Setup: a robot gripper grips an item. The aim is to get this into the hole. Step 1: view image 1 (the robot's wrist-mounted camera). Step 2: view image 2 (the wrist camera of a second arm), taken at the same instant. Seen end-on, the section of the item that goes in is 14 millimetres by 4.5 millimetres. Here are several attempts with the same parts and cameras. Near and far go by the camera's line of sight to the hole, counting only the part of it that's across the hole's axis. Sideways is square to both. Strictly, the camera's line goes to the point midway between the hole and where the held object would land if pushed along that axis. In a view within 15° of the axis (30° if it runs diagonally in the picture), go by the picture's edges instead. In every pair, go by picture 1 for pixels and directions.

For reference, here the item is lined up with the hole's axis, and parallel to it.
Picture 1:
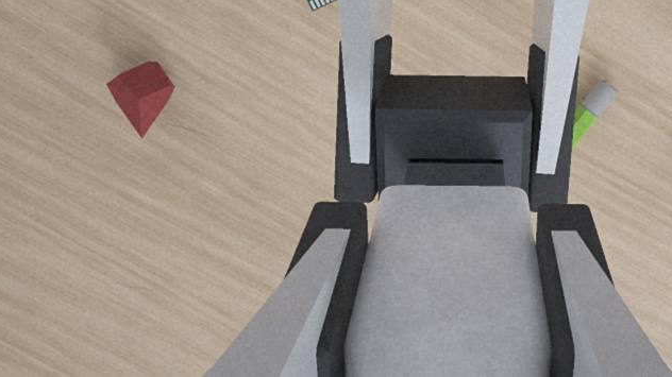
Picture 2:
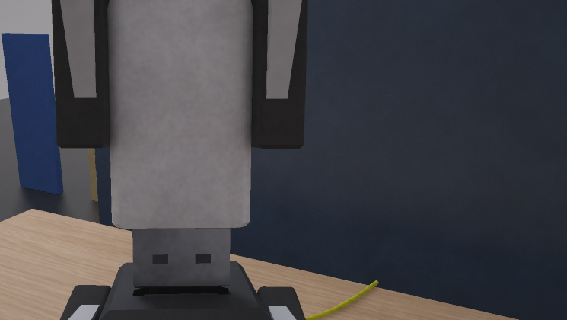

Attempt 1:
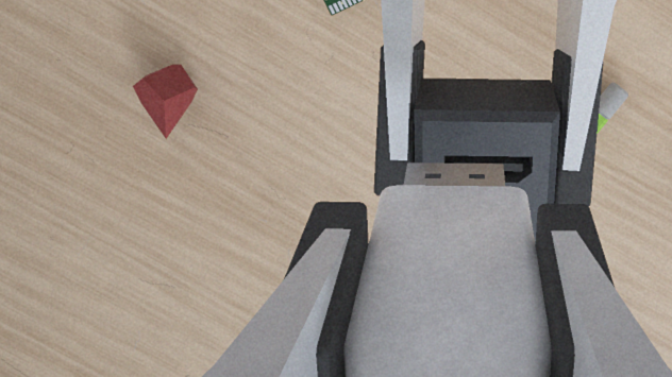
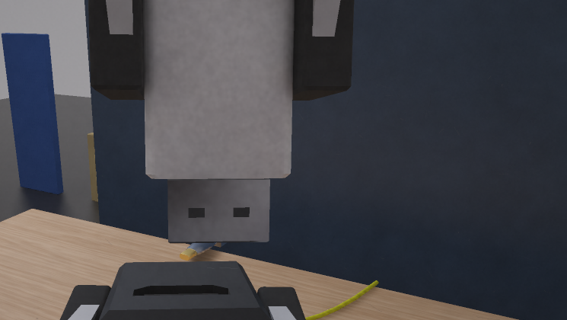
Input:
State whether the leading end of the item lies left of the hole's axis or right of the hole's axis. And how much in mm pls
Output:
left, 5.0 mm

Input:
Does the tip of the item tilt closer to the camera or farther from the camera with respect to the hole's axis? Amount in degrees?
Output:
0°

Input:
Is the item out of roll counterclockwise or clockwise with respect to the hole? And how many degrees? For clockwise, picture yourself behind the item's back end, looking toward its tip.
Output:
0°

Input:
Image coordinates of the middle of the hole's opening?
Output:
(488,169)

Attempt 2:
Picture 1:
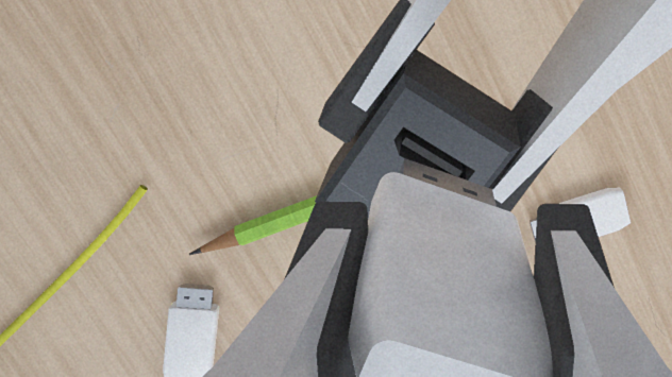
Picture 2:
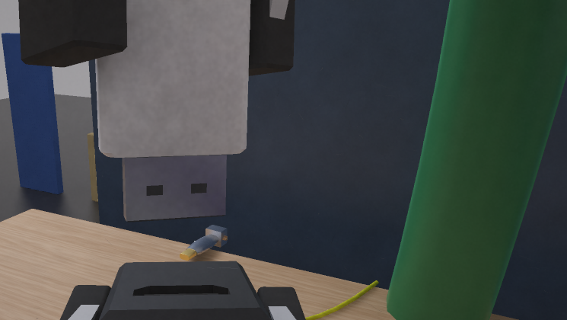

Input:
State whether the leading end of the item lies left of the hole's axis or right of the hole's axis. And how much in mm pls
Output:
right, 2.2 mm

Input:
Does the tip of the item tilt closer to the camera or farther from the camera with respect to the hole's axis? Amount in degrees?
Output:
farther, 5°

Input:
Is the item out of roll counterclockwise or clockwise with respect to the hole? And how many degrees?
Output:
counterclockwise, 12°

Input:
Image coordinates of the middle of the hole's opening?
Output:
(431,159)

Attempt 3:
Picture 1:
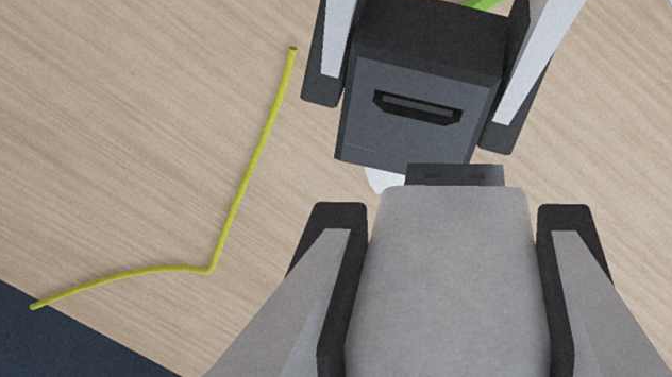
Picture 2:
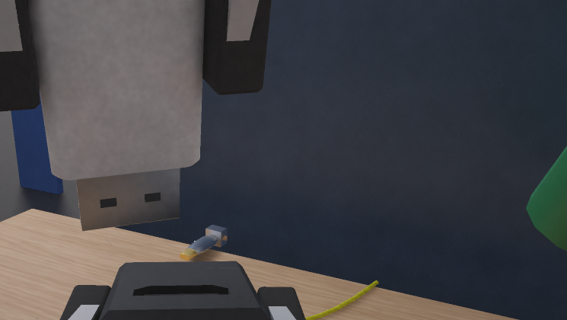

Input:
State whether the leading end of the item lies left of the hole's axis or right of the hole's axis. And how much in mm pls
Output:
right, 7.6 mm

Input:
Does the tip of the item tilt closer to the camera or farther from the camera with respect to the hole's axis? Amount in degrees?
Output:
farther, 24°

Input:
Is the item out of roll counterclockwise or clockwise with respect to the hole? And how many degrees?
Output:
counterclockwise, 14°

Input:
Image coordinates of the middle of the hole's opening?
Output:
(416,109)

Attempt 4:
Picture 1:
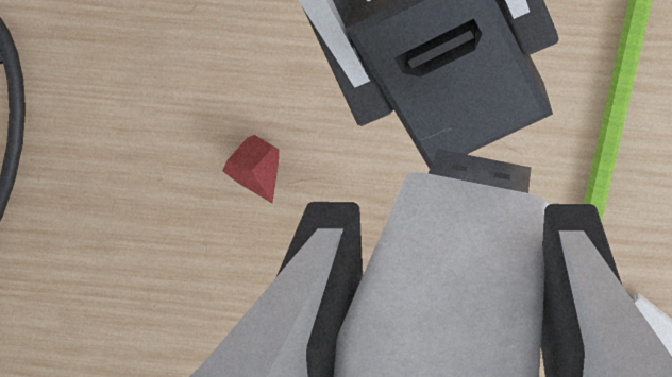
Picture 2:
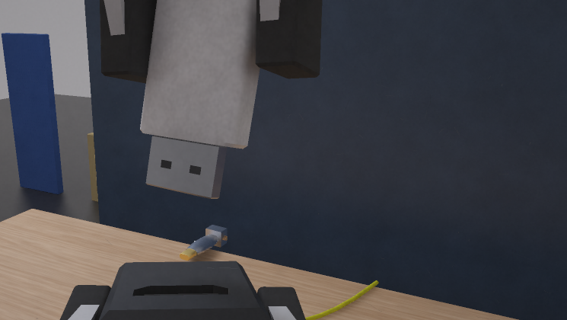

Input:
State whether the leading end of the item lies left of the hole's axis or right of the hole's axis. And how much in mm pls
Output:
right, 6.8 mm

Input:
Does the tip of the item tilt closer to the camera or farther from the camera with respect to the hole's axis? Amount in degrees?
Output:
closer, 4°

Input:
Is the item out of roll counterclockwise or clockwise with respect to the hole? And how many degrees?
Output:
clockwise, 36°

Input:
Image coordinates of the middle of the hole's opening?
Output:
(440,51)

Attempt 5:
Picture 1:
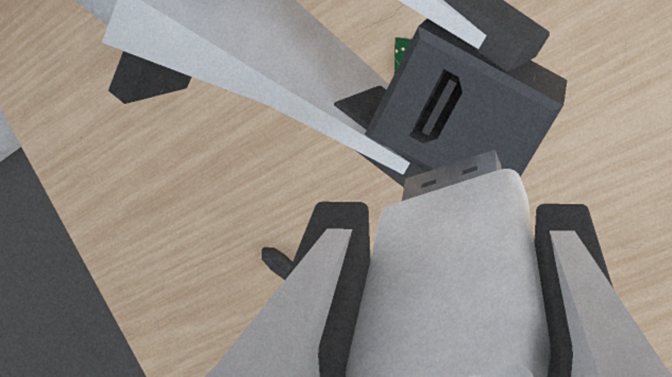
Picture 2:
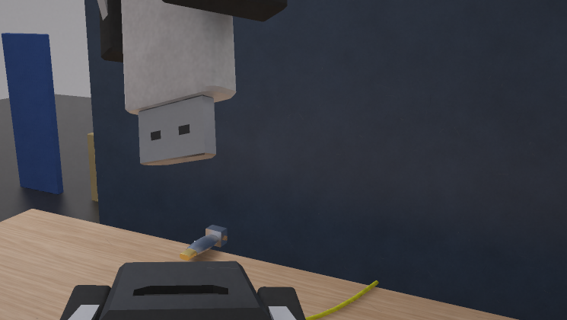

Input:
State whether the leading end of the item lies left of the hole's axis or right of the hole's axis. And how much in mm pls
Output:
right, 7.6 mm

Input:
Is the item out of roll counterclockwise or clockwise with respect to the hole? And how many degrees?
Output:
clockwise, 43°

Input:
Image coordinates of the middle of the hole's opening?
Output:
(437,109)
